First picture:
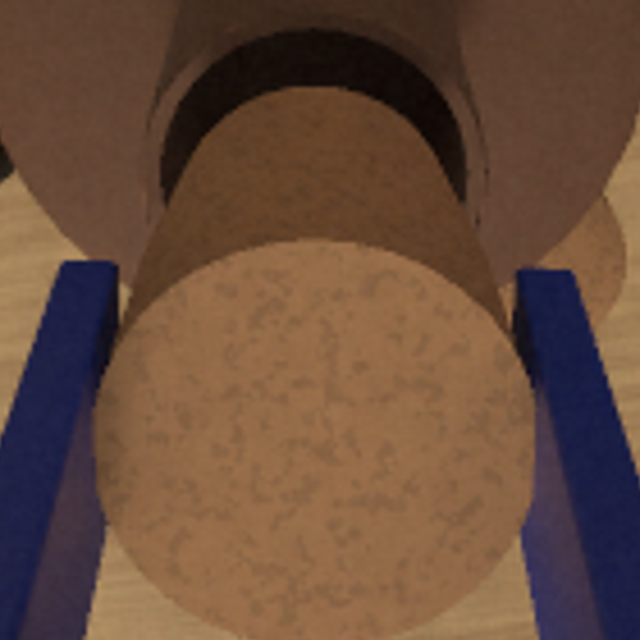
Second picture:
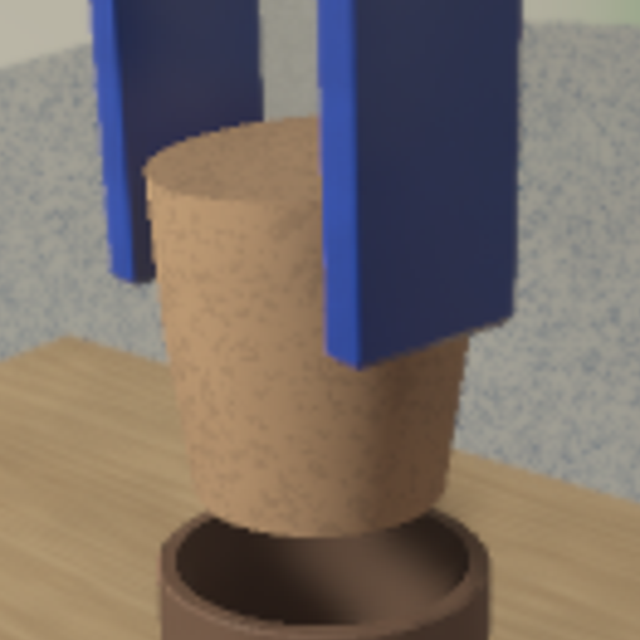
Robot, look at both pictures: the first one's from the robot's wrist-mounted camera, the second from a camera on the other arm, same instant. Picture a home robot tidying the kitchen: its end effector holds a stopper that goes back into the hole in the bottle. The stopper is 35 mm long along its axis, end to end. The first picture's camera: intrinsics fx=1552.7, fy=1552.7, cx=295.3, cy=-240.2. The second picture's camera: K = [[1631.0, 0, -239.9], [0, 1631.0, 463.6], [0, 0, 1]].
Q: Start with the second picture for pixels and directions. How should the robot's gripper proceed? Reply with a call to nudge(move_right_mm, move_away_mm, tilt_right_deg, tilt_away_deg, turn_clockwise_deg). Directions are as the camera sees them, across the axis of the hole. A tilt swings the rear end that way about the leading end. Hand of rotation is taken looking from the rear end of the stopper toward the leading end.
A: nudge(-0.1, 0.0, 0, 0, 0)
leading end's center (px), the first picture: (313, 216)
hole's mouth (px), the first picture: (313, 175)
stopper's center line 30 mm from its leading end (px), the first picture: (315, 410)
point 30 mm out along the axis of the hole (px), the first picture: (312, 345)
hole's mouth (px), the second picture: (318, 556)
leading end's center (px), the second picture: (317, 482)
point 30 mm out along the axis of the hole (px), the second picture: (310, 285)
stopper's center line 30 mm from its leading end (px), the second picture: (310, 201)
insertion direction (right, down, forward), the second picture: [0.16, 0.91, 0.39]
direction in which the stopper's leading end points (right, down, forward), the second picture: [0.16, 0.91, 0.39]
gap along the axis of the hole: 9 mm
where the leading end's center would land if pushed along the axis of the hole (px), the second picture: (319, 555)
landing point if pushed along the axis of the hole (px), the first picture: (313, 174)
